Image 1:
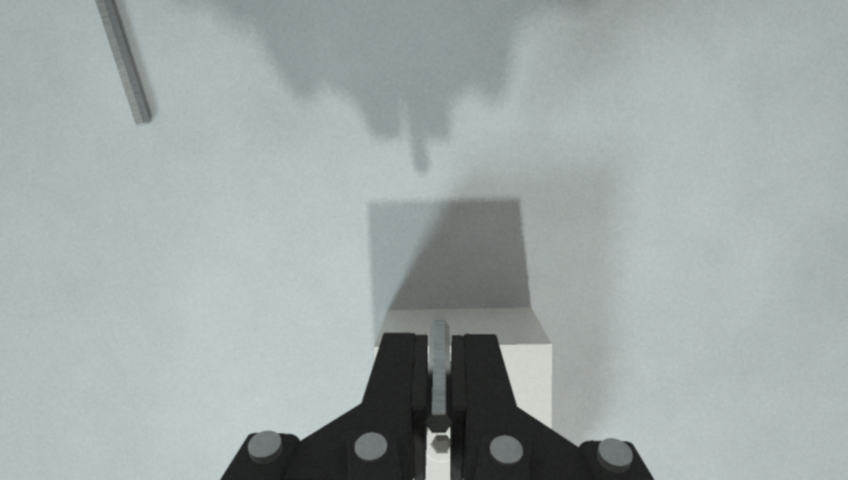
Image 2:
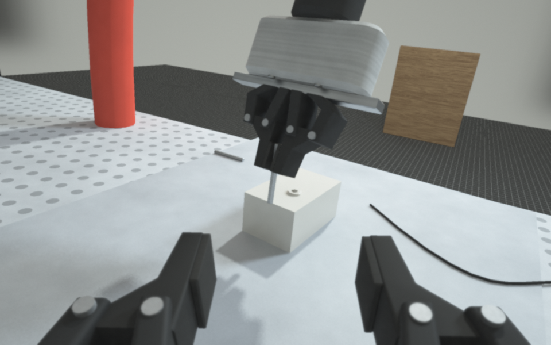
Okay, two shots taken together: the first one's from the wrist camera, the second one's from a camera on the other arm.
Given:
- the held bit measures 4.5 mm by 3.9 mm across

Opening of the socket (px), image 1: [441, 443]
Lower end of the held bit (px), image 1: [439, 326]
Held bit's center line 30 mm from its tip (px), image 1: [439, 392]
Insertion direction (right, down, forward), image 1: [0.04, -0.16, 0.99]
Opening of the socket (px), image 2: [294, 190]
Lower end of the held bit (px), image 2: [270, 202]
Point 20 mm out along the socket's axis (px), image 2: [297, 165]
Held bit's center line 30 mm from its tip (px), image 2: [276, 159]
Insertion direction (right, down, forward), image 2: [-0.09, 0.92, 0.38]
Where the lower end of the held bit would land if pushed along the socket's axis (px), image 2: [269, 204]
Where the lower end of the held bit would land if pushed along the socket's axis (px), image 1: [439, 324]
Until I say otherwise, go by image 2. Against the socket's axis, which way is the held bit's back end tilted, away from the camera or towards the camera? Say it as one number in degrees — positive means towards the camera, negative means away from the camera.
-4
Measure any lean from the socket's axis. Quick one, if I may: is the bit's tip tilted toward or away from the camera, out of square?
Toward
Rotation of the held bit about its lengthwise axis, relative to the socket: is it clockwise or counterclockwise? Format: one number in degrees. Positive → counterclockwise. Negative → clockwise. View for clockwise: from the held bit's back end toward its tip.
-2
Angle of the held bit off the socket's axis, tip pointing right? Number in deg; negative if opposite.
-3
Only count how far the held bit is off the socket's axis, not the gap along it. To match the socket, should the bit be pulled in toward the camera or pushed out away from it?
Pushed out
